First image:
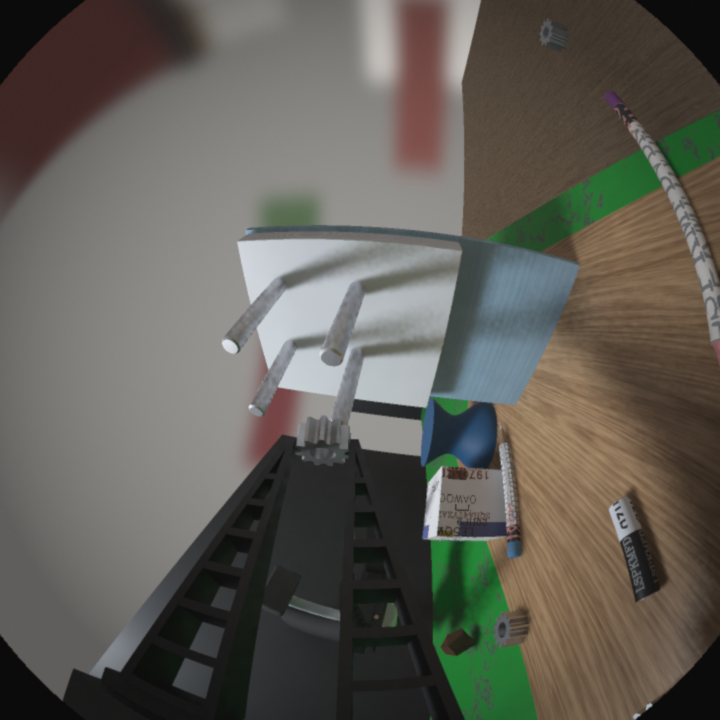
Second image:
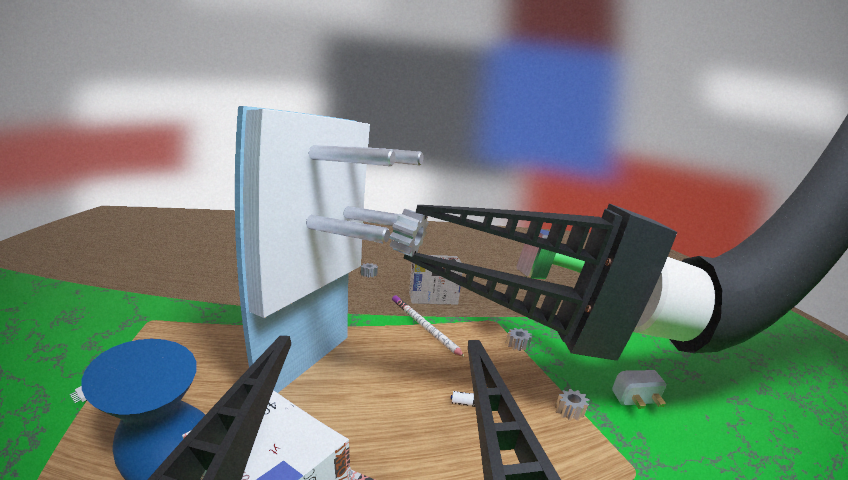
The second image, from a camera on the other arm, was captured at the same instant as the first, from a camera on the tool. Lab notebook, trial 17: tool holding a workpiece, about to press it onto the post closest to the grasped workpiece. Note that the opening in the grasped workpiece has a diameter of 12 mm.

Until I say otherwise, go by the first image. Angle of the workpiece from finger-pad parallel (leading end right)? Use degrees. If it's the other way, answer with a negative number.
0
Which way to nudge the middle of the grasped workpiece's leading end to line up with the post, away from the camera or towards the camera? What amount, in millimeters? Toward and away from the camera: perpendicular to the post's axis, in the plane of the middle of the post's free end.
Away, 3.1 mm
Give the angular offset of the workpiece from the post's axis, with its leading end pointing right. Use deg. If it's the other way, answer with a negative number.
-10
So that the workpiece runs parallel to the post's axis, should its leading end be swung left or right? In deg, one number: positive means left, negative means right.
-10
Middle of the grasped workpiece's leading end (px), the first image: [324, 430]
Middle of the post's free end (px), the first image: [337, 426]
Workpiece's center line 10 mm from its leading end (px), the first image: [323, 448]
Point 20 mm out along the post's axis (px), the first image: [328, 460]
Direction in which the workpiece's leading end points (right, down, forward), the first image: [0.00, -0.68, 0.73]
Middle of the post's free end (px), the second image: [387, 236]
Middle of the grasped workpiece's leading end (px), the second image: [399, 228]
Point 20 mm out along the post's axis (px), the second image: [417, 241]
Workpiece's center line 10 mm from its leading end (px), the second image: [414, 234]
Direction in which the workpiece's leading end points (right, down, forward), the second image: [-0.90, -0.34, 0.28]
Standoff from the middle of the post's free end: 6.4 mm
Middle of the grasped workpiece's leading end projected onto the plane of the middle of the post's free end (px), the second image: [390, 227]
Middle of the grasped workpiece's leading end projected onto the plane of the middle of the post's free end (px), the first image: [327, 420]
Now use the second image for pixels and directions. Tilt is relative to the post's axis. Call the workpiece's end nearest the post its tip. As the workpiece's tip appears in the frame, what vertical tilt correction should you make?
Tip tilted down
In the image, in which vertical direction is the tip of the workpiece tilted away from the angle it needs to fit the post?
Up
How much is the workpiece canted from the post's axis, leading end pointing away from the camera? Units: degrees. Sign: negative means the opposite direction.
-2
